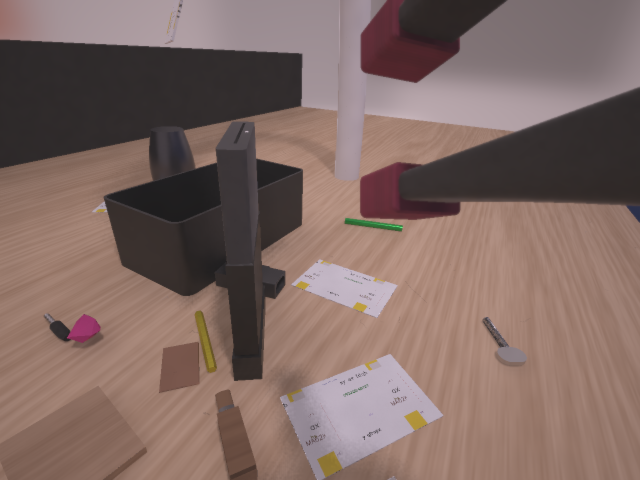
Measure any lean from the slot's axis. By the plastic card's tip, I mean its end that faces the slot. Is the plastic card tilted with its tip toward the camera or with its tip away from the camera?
It's tilted 4.0° with its tip toward the camera.

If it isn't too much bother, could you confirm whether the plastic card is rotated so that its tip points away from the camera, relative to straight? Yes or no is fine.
No

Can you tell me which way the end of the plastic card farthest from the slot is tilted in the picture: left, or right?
Right

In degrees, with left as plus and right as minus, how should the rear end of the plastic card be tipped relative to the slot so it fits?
+20.9°

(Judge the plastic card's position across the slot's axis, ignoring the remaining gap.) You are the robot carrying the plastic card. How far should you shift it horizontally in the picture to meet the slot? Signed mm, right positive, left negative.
+30.1 mm

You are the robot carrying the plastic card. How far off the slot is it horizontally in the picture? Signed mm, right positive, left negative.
-30.1 mm

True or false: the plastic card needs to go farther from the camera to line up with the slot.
True

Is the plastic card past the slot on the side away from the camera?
No
